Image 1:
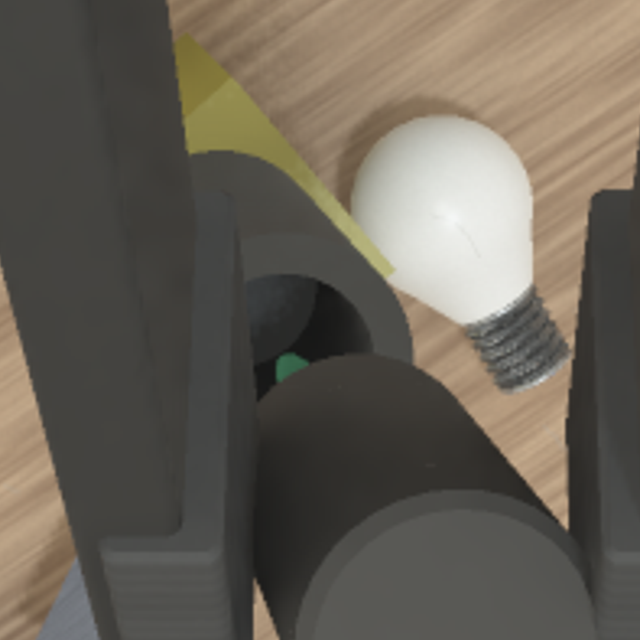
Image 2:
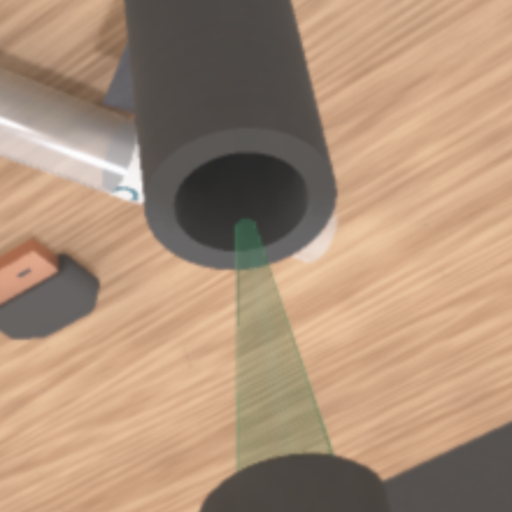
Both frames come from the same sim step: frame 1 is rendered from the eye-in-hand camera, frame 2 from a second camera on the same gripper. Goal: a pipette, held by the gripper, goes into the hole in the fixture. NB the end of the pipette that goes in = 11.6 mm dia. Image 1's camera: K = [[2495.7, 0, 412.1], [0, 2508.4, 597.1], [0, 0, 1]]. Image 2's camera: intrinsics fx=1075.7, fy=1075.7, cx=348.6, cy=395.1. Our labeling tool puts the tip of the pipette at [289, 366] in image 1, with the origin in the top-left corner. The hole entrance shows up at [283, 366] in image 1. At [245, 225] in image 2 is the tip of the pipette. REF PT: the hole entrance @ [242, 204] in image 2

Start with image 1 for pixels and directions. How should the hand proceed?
It's lined up and straight, so guide it straight in.
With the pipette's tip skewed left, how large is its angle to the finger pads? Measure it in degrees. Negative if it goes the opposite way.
10
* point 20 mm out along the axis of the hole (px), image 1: [312, 416]
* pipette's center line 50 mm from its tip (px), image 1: [375, 512]
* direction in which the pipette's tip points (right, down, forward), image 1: [-0.17, -0.30, 0.94]
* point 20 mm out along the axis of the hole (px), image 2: [262, 322]
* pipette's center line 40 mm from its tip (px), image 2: [291, 498]
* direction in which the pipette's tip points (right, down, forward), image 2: [-0.17, -0.81, 0.57]
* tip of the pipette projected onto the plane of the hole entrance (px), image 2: [241, 198]
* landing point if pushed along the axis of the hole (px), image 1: [282, 355]
